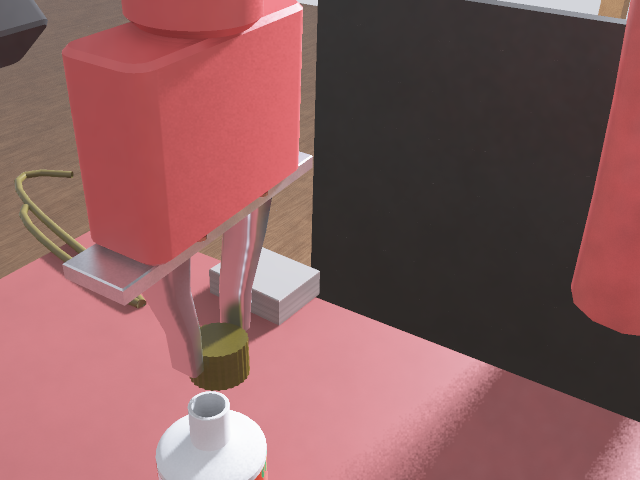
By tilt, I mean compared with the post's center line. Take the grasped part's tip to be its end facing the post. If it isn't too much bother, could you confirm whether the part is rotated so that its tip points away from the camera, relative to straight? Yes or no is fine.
No
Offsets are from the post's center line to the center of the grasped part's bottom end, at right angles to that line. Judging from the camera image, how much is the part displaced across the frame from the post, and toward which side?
5.1 mm toward the right
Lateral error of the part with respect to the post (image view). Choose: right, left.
Right
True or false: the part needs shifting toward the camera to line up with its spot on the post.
True
